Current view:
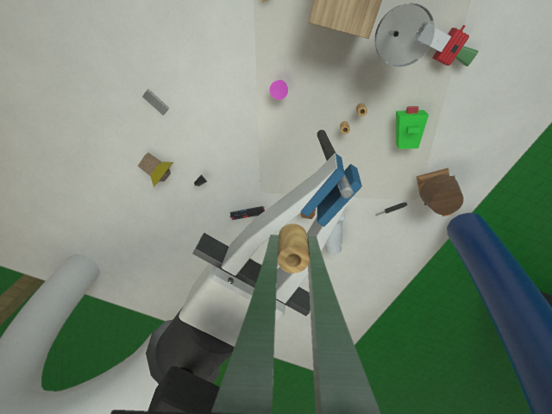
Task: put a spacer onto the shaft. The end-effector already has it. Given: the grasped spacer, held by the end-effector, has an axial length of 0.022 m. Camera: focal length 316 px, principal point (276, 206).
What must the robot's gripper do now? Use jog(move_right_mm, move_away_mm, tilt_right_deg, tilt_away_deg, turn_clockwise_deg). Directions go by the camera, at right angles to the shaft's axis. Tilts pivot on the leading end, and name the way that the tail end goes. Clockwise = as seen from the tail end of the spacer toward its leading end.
jog(33.2, -6.8, 0, 0, 0)
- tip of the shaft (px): (347, 193)
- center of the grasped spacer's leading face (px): (292, 235)
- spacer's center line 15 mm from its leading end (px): (293, 252)
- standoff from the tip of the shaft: 21.4 mm
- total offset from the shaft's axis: 33.9 mm
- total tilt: 0 degrees
